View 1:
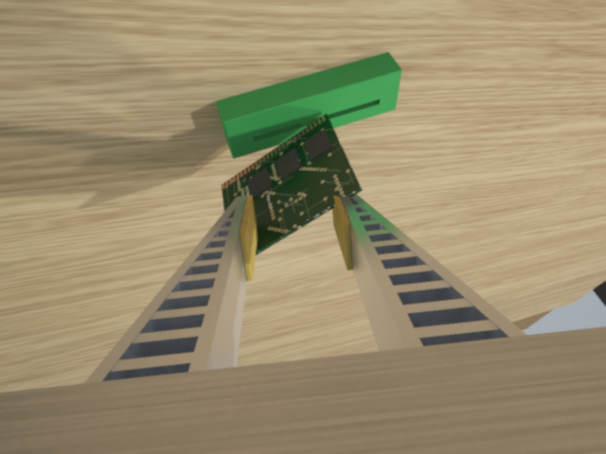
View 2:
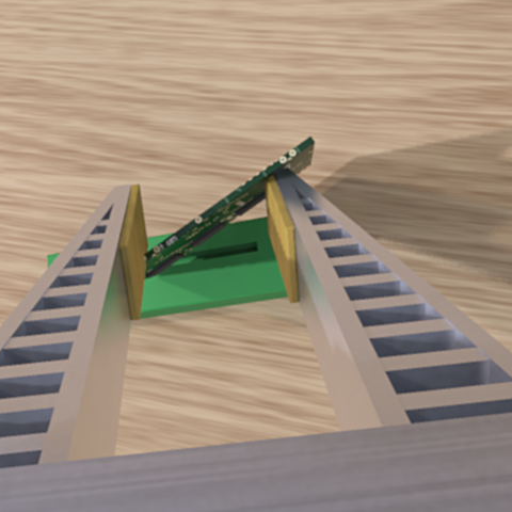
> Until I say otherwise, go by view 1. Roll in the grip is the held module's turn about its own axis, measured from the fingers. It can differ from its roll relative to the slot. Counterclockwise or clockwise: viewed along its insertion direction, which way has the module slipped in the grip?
It has slipped counterclockwise in the grip.
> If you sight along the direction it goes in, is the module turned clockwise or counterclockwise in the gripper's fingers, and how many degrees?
Counterclockwise, 29 degrees
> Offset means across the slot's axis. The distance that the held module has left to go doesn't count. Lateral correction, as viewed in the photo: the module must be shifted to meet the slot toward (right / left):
Right
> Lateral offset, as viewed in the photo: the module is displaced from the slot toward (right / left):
Left
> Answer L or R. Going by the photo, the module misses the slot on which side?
L
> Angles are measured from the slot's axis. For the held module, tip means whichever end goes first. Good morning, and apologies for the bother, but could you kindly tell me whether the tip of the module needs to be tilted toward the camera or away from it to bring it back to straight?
Toward
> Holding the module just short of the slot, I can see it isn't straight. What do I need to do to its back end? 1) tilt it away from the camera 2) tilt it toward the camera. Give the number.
1
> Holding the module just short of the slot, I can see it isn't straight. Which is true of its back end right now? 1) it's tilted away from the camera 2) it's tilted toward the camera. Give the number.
2
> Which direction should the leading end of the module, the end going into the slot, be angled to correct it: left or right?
left
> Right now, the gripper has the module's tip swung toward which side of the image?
Right
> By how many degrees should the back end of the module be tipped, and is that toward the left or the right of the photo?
4°, toward the right.
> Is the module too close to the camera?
No.
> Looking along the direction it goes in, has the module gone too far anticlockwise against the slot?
Yes
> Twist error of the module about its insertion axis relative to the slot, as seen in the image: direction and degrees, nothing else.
counterclockwise 26°
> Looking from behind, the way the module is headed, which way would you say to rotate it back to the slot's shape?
Clockwise.
